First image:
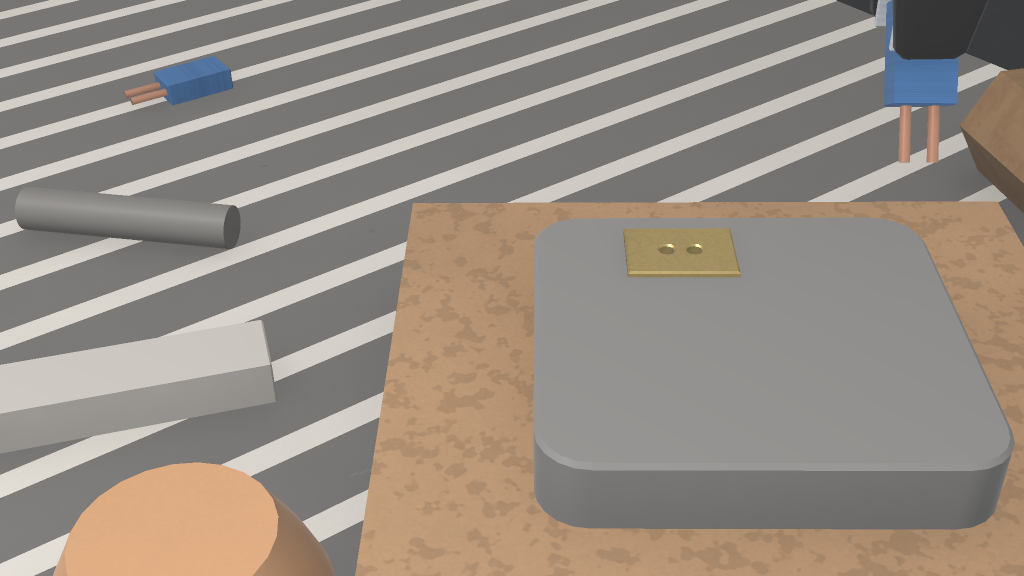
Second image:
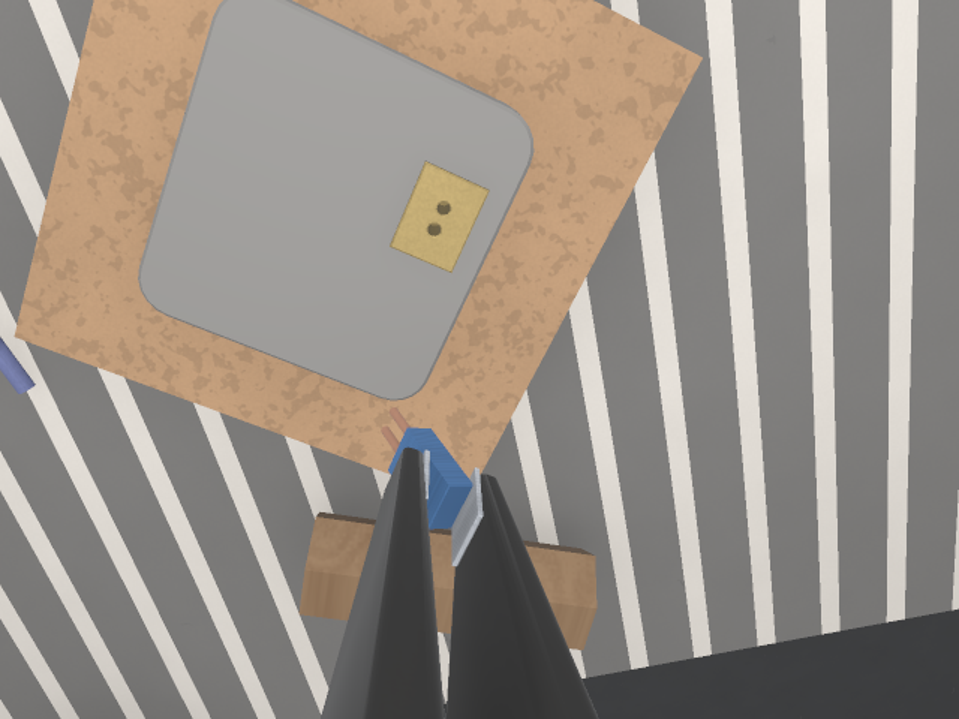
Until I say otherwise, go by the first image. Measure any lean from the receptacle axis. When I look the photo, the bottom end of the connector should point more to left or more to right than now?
left
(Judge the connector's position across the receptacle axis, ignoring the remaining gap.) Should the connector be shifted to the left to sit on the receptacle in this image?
Yes
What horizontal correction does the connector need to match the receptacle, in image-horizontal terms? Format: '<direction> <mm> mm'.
left 40 mm
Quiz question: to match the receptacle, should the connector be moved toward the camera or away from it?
Toward it
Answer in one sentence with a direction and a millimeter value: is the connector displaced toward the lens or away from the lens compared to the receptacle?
It is displaced 16 mm away from the lens.
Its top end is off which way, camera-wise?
Away from the camera.
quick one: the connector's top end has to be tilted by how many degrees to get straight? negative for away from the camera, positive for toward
+30°
